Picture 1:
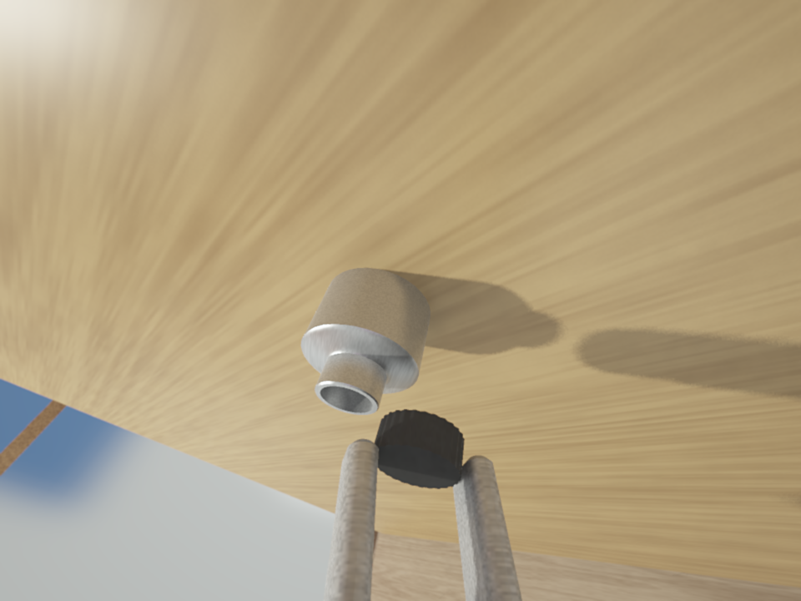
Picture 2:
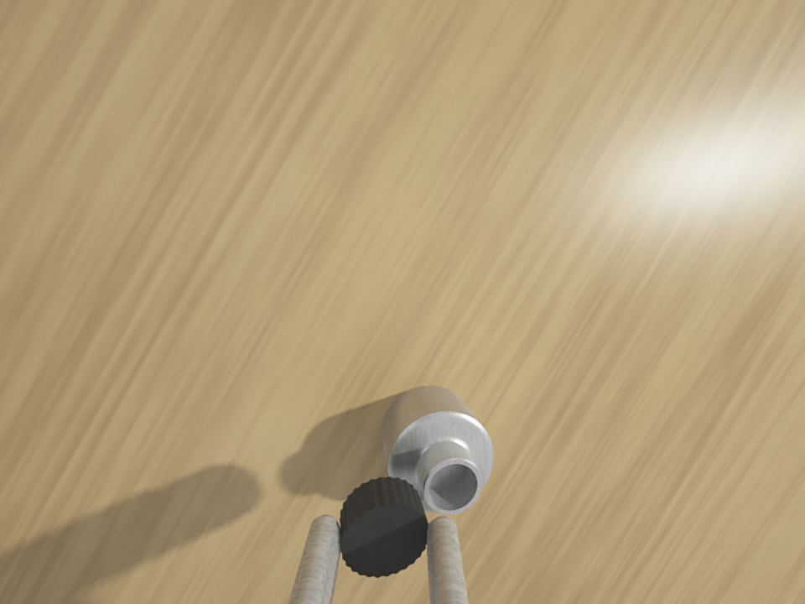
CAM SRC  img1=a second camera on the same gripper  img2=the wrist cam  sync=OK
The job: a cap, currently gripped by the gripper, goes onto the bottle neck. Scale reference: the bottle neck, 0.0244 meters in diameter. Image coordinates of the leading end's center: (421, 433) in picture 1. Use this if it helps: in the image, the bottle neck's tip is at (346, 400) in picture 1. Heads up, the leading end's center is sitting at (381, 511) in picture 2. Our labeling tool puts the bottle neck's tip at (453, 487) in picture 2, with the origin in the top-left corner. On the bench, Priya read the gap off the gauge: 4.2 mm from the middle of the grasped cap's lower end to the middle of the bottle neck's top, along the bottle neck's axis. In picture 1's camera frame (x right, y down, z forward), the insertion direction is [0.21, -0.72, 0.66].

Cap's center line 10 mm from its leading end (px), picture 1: (415, 461)
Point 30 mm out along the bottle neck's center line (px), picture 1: (314, 491)
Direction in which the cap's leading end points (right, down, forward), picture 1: [0.23, -0.64, 0.74]
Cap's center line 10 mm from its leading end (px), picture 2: (385, 536)
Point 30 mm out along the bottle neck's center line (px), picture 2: (484, 554)
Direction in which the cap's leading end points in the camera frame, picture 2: [-0.21, -0.24, 0.95]
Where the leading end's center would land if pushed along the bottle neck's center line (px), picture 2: (380, 502)
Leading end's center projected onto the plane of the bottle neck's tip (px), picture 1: (423, 421)
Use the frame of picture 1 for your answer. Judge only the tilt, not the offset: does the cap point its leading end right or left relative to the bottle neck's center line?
Right
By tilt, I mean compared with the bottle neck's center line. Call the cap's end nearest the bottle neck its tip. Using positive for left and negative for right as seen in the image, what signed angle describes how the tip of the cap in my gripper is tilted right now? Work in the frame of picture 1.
-2°
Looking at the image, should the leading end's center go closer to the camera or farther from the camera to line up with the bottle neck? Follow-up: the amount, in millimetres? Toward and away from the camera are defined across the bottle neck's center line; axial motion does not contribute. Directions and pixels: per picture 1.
0.9 mm closer
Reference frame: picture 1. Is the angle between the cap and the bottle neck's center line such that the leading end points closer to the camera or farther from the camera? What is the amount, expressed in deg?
6° farther
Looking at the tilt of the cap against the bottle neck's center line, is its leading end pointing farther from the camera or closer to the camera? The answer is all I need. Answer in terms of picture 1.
Farther
